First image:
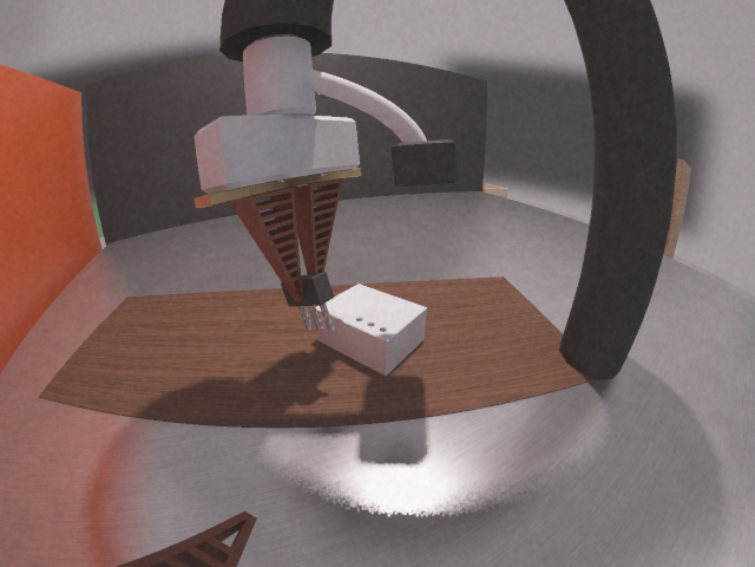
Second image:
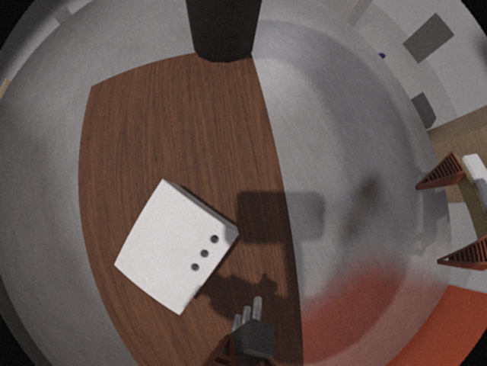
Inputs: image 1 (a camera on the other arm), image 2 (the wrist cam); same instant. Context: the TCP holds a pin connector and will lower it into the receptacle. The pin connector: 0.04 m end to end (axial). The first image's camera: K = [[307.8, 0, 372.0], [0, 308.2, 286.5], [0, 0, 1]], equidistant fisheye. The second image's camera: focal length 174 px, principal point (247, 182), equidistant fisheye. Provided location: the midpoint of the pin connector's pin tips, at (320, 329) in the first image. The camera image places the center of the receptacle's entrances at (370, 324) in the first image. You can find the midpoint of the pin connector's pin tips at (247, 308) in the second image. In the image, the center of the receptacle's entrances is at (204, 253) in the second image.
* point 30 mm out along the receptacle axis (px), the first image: (370, 290)
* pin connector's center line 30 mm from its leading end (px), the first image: (306, 290)
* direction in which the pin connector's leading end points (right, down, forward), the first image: [0.28, 0.93, 0.23]
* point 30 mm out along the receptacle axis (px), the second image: (196, 271)
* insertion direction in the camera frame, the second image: [-0.10, 0.12, 0.99]
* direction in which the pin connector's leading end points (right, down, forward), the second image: [0.10, -0.17, 0.98]
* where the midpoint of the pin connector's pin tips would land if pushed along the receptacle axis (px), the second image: (245, 299)
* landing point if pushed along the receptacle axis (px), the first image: (321, 341)

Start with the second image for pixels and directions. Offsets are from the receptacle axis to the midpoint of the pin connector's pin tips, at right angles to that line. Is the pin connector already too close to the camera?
No

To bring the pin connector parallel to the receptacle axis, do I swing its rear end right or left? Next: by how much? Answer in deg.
right, 10 deg

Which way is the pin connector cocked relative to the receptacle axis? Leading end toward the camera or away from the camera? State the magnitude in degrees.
toward, 18 deg

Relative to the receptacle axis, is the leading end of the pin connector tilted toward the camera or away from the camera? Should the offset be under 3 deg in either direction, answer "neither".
toward

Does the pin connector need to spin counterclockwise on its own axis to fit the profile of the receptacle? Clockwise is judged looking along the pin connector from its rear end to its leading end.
no

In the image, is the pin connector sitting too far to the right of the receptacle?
Yes

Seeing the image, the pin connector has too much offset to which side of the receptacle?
The right
